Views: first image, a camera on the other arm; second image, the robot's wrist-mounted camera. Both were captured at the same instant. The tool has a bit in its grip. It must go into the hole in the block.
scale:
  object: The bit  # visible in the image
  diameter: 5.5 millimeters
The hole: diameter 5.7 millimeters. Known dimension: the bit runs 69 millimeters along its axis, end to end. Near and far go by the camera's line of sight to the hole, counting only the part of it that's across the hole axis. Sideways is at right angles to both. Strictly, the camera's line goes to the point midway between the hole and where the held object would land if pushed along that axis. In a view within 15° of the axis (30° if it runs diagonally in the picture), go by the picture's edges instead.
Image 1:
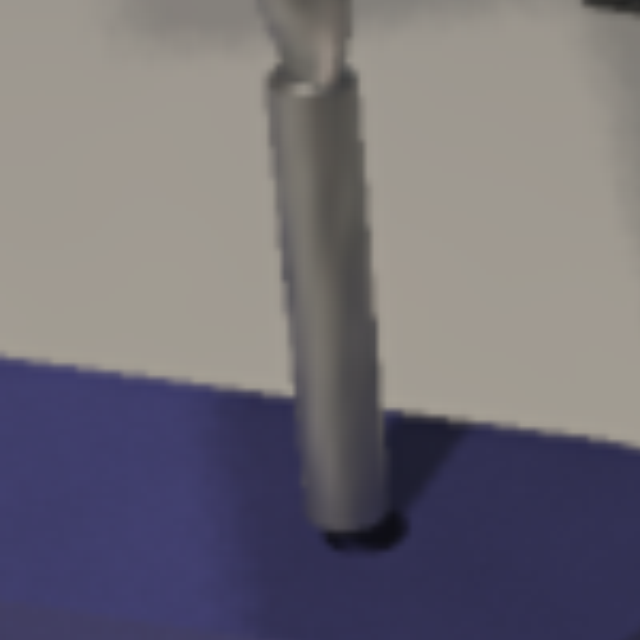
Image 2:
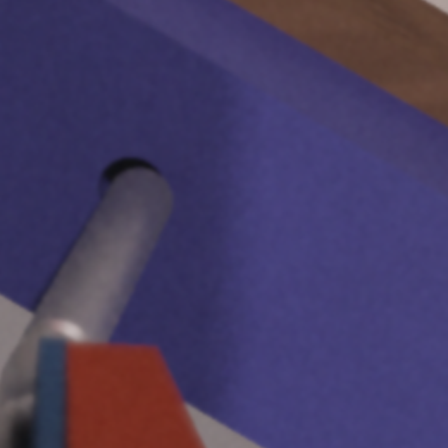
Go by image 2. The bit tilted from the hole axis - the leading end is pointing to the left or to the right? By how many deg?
right, 1 deg

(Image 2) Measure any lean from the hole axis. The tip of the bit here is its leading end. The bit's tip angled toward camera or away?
toward

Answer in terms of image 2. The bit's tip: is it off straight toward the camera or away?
Toward, by 2°.

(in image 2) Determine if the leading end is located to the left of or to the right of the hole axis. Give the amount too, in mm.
right, 1 mm

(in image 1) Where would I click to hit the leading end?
[347, 515]

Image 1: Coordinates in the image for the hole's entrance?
[366, 530]

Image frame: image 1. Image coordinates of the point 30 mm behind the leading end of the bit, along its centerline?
[312, 89]

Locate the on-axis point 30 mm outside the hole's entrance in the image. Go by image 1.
[315, 112]

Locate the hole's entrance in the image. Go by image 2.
[131, 189]

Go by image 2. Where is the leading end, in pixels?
[141, 196]

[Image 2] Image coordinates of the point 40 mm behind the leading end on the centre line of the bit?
[22, 418]

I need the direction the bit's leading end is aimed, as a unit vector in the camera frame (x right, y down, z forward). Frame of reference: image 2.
[0.29, -0.42, 0.86]

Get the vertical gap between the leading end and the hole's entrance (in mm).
1 mm

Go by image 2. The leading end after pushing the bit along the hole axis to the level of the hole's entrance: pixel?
[144, 192]

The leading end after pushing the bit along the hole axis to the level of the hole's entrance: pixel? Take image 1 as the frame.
[349, 530]

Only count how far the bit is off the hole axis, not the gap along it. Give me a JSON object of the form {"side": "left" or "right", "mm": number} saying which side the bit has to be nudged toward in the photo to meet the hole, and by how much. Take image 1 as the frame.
{"side": "right", "mm": 1}

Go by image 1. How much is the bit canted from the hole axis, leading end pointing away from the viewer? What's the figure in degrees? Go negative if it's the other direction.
-1

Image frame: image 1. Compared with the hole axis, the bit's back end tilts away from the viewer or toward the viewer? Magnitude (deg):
away, 1 deg
